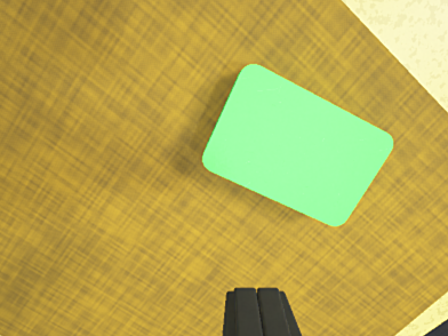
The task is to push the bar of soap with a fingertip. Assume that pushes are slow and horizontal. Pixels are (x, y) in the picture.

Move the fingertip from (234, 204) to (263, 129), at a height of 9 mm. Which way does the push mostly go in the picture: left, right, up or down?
up

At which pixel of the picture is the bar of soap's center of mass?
(292, 147)

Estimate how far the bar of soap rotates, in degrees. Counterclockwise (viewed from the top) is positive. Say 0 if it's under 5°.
-34
